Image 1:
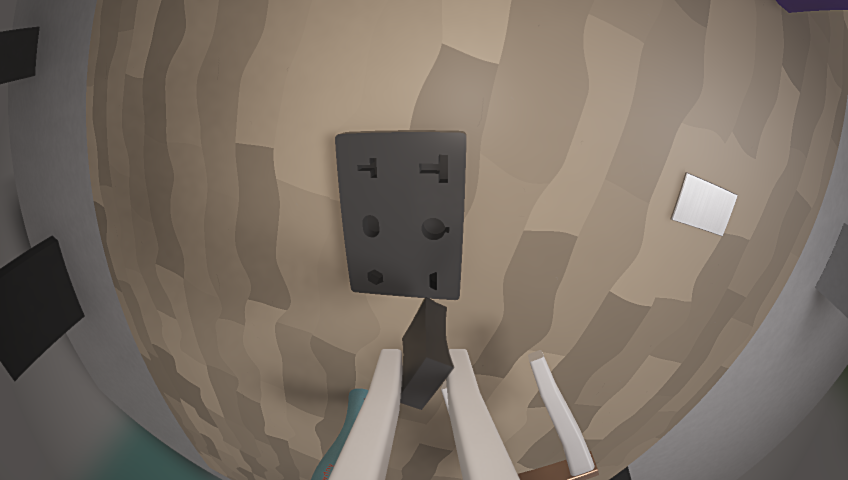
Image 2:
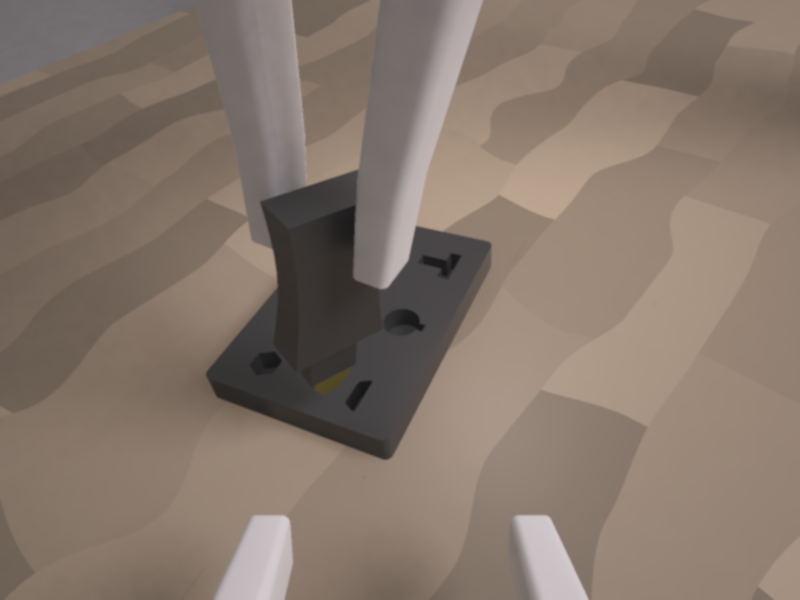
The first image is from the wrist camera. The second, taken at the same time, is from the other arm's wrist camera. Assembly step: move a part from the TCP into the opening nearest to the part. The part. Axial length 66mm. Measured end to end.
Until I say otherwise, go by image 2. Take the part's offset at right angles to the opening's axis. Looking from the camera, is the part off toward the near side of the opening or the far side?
Near side
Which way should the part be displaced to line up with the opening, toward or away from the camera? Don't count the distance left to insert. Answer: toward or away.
away
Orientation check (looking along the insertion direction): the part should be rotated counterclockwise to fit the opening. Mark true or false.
True
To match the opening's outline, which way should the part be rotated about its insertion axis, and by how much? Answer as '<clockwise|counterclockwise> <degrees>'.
counterclockwise 27
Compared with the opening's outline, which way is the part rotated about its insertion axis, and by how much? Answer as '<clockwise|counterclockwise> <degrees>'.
clockwise 27
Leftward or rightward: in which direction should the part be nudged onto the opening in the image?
Rightward
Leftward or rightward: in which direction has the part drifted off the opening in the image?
Leftward
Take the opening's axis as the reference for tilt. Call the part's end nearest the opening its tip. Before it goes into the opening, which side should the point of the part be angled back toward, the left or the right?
It should be angled back toward the right.
